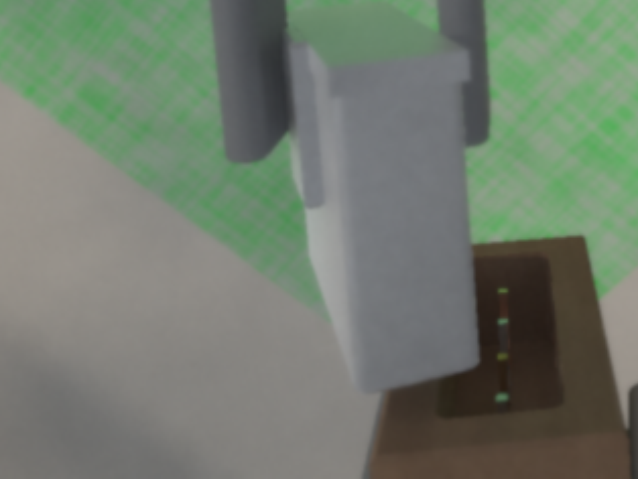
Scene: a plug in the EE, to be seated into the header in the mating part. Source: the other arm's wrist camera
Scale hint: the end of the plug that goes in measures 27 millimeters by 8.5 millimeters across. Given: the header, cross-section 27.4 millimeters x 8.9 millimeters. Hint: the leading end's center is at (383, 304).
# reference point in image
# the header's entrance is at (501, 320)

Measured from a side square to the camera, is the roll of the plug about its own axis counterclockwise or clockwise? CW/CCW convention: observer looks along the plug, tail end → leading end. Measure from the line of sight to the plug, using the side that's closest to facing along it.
counterclockwise

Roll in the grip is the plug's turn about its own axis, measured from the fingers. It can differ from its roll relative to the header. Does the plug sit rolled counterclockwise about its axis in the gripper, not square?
yes

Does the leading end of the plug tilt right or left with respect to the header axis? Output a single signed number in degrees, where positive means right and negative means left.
0

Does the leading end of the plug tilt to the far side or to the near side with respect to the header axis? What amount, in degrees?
0 deg

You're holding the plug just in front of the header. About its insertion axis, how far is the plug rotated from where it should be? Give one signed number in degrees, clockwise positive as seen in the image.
-18°

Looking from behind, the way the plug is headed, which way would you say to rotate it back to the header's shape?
Clockwise.

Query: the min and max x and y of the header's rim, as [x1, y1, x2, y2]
[433, 250, 566, 420]

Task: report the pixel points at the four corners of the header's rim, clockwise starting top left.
(454, 258), (548, 250), (566, 407), (433, 420)

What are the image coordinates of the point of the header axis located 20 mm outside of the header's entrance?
(486, 80)

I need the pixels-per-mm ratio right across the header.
12.4

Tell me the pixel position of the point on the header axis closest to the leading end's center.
(499, 294)

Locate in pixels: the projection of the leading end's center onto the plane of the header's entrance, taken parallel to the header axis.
(385, 331)

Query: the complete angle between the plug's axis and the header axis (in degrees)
0

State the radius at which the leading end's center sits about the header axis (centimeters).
0.92
